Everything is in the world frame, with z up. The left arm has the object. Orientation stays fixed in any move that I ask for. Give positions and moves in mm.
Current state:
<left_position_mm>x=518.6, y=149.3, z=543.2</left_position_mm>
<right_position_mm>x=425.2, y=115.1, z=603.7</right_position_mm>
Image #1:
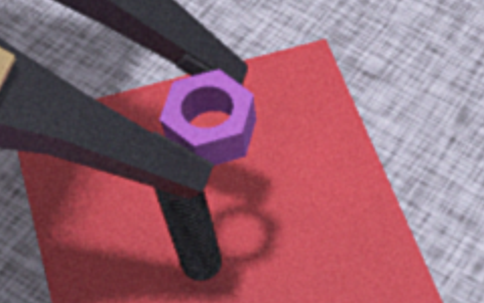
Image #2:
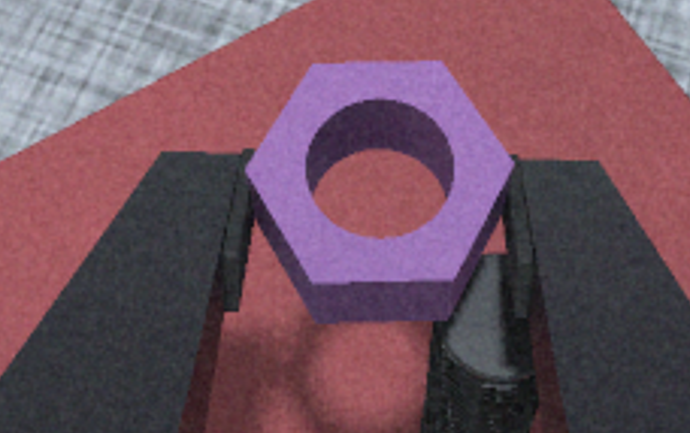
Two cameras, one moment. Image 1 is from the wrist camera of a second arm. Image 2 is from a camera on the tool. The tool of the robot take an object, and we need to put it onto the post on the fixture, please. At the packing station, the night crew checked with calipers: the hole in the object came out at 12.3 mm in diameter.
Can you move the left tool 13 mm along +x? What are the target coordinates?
x=531.6, y=149.3, z=543.2
